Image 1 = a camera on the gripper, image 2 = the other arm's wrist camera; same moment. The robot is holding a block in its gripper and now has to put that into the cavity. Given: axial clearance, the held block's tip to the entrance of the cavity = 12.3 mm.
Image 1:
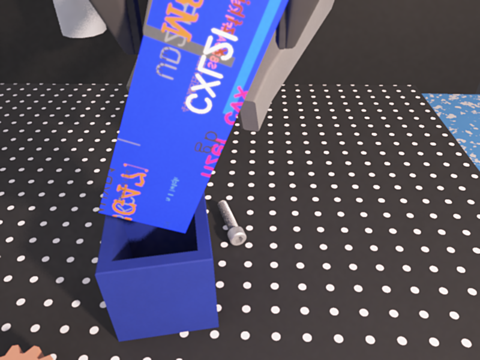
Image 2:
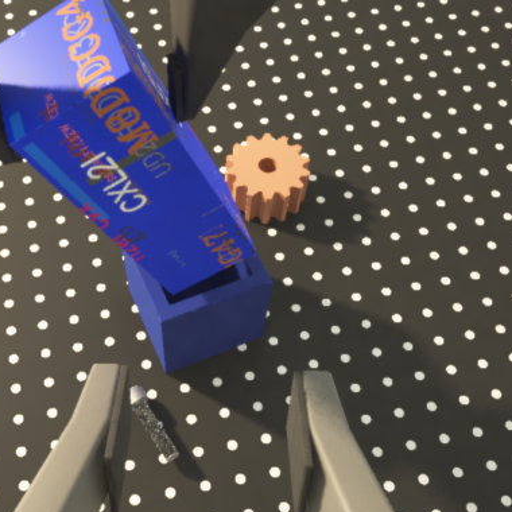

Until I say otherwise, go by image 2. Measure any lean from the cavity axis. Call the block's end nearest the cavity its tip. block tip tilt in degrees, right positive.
22
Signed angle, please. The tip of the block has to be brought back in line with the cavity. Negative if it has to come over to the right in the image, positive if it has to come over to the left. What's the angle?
22°
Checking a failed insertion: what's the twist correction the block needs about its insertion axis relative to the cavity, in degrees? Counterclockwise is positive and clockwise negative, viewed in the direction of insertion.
5°
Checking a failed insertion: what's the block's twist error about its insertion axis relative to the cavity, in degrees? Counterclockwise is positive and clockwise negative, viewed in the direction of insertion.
-5°
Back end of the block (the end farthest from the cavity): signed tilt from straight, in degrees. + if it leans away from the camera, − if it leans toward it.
-7°
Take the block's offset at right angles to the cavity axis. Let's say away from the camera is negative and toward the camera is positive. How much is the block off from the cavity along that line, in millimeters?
+2.0 mm
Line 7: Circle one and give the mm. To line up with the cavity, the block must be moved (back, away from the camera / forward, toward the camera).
Back, away from the camera, 2.0 mm
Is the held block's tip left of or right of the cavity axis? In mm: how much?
1.7 mm right
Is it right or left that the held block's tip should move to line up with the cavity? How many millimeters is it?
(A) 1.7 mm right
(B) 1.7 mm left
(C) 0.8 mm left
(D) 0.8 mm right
B
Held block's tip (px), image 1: (148, 195)
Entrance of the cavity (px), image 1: (155, 226)
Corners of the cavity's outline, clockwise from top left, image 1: (119, 205), (193, 197), (197, 250), (111, 261)
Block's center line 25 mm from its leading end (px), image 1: (168, 136)
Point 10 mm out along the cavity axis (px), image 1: (151, 205)
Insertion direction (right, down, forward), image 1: [0.02, 0.80, 0.60]
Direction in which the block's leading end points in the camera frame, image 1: [-0.38, 0.75, 0.54]
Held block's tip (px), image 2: (199, 237)
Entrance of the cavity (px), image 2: (194, 254)
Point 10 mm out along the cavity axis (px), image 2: (194, 236)
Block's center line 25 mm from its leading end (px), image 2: (165, 195)
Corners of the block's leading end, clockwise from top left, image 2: (147, 223), (225, 180), (256, 252), (172, 295)
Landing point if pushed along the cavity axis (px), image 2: (199, 260)
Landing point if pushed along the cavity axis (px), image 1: (153, 222)
